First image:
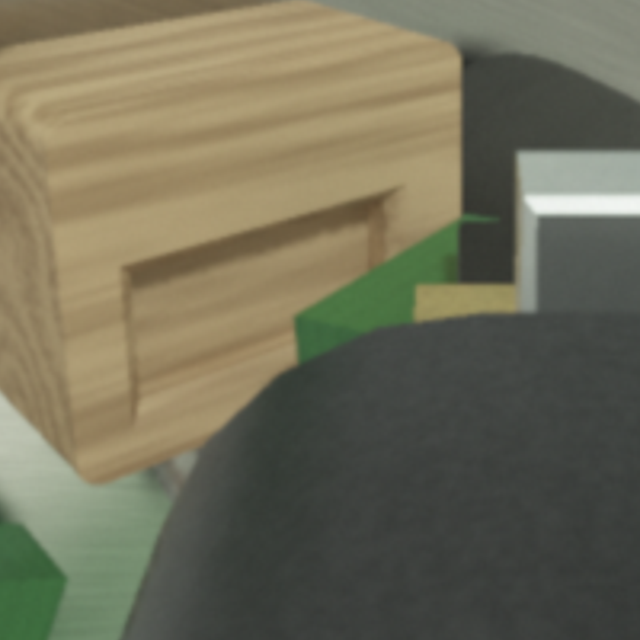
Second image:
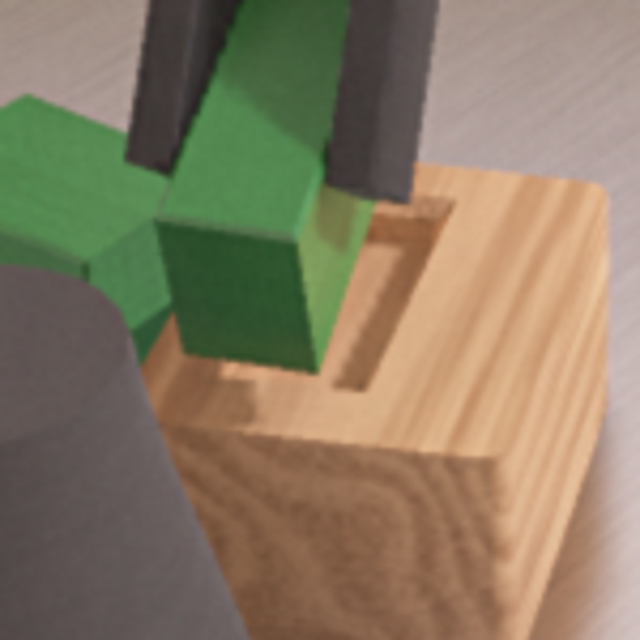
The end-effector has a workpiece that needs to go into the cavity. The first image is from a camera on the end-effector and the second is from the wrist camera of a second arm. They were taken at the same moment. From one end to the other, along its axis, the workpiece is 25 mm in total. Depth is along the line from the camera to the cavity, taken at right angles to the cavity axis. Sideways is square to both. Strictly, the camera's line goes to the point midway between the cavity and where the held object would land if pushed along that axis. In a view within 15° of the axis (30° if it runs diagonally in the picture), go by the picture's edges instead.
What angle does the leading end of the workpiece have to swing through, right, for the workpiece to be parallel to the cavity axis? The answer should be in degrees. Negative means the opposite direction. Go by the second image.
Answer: -2
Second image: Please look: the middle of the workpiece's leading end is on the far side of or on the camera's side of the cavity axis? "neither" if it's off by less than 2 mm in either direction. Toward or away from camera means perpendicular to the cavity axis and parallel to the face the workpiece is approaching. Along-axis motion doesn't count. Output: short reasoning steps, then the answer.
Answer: The second image: leading end at [295, 244], cavity at [330, 281]
The first image: leading end at [386, 318], cavity at [278, 299]
Let g be the gap along the axis, d the offset away from the second image's camera, and s the offset to the right in the second image
s ≈ -3.5 mm
In the second image it looks 4.3 mm out along the axis: 0.81 g + 0.59 d = 4.3
In the first image it looks -4.6 mm across the axis (down is positive): 0.88 d - 0.47 s = -4.6
Solving: g = 10.5 mm, d = -7.1 mm
Answer: Camera's side
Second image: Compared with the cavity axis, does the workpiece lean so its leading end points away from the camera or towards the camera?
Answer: Away
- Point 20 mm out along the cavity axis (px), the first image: [382, 364]
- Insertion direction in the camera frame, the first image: [-0.64, -0.22, 0.73]
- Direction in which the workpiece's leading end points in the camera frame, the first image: [-0.85, -0.09, 0.52]
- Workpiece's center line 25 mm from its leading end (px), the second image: [273, 101]
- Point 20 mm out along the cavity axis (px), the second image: [319, 134]
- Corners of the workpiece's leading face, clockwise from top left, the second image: [276, 123], [392, 142], [314, 373], [190, 354]
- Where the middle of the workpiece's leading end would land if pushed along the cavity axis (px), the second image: [301, 321]
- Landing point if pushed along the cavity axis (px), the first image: [334, 287]
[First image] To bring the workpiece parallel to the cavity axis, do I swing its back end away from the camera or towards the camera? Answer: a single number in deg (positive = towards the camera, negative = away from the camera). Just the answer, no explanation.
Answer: 11
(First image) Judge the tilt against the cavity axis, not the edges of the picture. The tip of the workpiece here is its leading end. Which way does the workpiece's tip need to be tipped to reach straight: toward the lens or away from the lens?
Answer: Away from the lens, by 11°.
